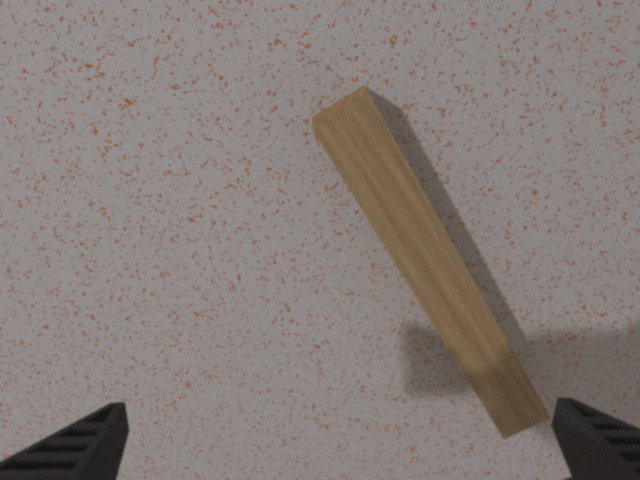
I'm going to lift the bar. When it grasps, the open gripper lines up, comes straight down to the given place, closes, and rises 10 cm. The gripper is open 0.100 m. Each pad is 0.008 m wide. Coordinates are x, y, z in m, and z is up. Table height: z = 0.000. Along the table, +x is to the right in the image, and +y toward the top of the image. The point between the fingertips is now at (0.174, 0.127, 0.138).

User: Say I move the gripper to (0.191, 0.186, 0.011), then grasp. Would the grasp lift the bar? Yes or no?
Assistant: No
